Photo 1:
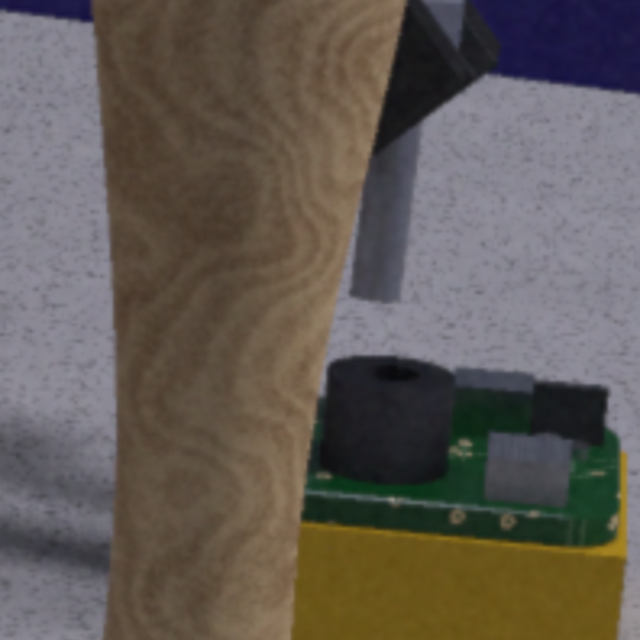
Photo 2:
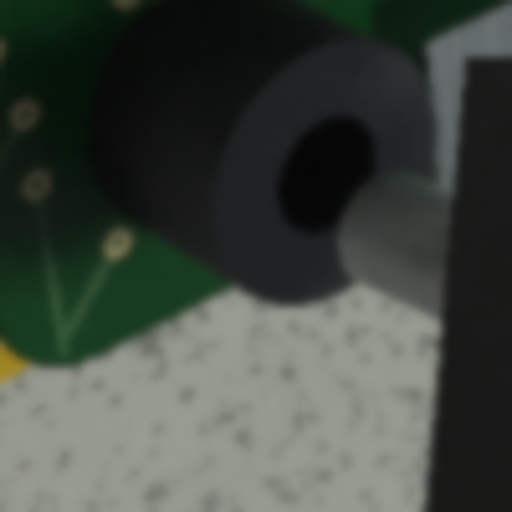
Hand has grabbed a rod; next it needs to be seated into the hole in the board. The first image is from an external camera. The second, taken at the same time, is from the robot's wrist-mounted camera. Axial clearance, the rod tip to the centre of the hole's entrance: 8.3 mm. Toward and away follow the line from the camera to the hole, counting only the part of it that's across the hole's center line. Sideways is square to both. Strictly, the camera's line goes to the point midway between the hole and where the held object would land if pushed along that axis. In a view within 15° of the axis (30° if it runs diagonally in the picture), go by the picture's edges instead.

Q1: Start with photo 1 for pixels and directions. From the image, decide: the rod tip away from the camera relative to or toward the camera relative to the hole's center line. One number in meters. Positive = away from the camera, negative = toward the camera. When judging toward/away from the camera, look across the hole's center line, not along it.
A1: 0.0016
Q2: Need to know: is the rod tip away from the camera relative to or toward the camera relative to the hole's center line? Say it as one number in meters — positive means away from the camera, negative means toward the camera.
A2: 0.0016
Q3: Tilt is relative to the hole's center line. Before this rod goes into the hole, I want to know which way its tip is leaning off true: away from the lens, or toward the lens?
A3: Toward the lens
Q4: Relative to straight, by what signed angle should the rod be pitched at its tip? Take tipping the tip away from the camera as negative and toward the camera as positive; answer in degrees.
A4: -3.8°
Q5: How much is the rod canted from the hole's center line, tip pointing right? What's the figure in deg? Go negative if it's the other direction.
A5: -1.9
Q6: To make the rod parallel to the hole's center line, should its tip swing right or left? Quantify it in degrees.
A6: 1.9° right
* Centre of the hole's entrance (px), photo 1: (391, 373)
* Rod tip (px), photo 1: (374, 297)
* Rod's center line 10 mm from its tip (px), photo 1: (385, 211)
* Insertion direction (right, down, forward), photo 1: [-0.07, 0.94, 0.34]
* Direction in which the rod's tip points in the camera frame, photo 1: [-0.11, 0.95, 0.28]
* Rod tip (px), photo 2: (385, 228)
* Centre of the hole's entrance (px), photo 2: (327, 174)
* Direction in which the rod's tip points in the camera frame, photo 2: [-0.69, -0.22, 0.69]
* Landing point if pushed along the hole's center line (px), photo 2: (283, 169)
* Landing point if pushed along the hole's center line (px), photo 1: (368, 367)
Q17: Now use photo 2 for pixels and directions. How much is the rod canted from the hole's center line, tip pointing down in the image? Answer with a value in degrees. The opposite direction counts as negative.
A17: 3.9
